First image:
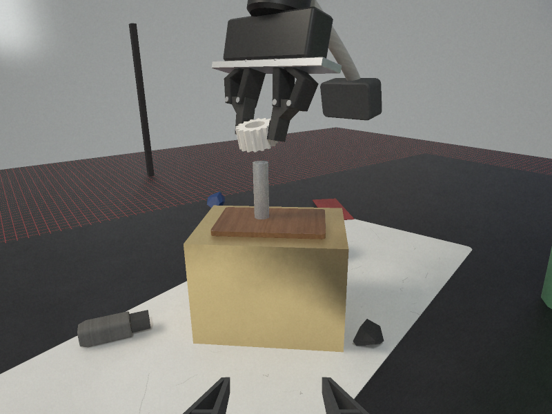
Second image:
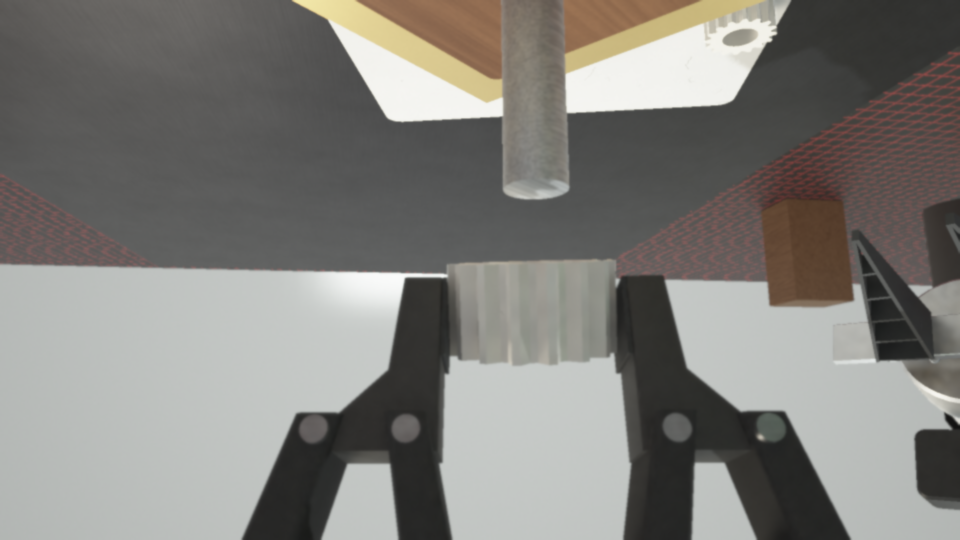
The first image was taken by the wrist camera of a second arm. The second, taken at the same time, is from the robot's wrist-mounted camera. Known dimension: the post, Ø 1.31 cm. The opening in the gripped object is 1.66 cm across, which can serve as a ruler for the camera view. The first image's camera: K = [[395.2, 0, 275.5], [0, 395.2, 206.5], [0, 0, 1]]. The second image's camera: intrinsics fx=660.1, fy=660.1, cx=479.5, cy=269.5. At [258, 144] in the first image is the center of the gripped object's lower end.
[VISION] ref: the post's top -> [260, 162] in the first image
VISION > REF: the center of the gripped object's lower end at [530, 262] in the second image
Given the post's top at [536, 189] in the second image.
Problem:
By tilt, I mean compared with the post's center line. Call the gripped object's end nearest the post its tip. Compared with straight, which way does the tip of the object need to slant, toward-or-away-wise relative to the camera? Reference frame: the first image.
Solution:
Toward the camera

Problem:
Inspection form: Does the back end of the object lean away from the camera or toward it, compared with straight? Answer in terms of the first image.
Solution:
The back end leans 9° toward the camera.

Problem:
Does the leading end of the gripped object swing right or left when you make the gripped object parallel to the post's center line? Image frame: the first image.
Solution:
left

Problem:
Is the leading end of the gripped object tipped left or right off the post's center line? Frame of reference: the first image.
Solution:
right

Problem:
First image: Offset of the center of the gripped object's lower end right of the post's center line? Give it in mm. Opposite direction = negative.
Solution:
-1.1
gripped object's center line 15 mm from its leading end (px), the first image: [255, 127]
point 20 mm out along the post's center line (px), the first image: [259, 138]
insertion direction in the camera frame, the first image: [0.01, 0.94, 0.33]
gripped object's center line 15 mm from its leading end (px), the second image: [532, 338]
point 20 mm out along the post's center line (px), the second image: [538, 288]
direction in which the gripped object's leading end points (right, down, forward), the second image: [-0.03, -1.00, -0.03]
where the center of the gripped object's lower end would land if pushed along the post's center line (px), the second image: [528, 189]
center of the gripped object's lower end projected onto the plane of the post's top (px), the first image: [259, 162]

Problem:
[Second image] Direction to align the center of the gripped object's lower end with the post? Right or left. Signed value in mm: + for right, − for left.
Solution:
1.4

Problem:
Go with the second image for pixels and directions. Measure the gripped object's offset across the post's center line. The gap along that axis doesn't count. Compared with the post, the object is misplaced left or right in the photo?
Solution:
Left
